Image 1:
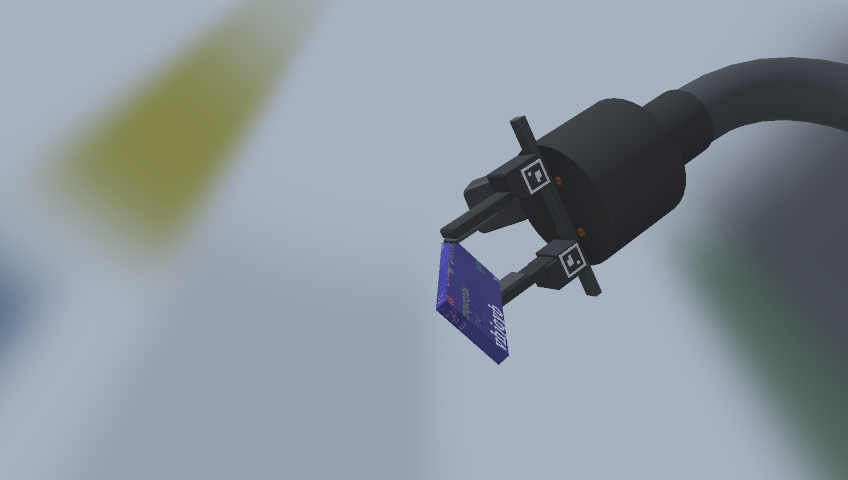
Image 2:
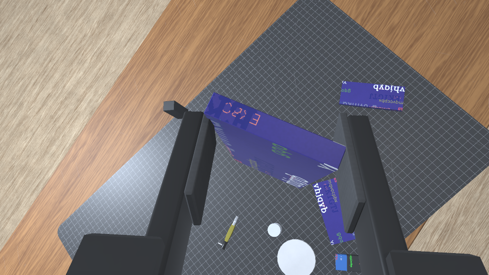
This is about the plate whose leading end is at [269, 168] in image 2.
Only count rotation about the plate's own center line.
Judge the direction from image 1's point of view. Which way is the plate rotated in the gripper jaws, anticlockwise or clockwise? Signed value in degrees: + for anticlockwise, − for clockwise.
22
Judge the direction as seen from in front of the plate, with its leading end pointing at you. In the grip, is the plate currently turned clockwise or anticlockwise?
anticlockwise
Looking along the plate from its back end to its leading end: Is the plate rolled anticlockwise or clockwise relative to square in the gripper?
clockwise
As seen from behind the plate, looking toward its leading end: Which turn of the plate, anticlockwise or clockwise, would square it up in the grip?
anticlockwise
